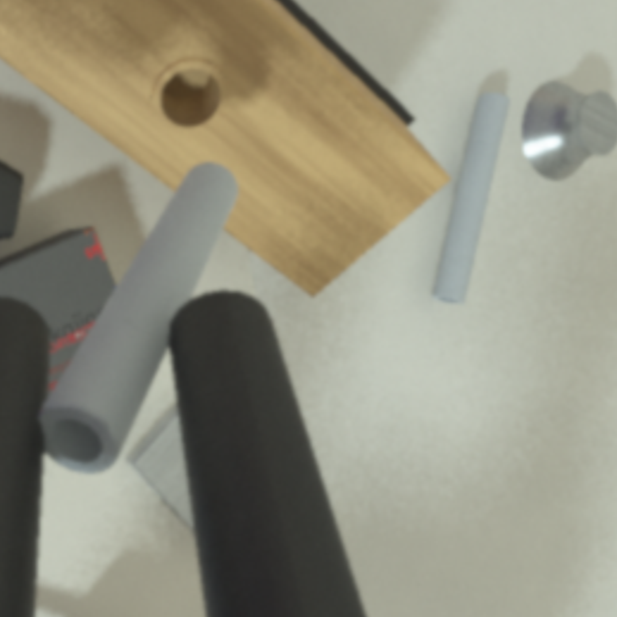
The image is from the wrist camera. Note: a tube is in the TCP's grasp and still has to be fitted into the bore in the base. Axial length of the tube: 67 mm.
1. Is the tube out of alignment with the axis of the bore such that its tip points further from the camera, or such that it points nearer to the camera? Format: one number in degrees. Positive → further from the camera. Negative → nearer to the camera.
+8
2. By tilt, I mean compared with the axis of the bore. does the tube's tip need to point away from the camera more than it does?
no
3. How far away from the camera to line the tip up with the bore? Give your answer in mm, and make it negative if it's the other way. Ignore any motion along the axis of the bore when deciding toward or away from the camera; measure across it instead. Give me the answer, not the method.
-3
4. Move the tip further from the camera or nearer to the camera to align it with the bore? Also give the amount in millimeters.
3 mm nearer
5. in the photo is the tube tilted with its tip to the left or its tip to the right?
right
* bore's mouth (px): [190, 98]
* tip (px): [210, 188]
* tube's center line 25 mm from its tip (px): [174, 255]
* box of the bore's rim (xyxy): [160, 68, 220, 127]
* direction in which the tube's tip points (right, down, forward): [0.32, -0.53, 0.78]
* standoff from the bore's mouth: 35 mm
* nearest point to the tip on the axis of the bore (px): [212, 171]
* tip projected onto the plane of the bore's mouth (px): [188, 113]
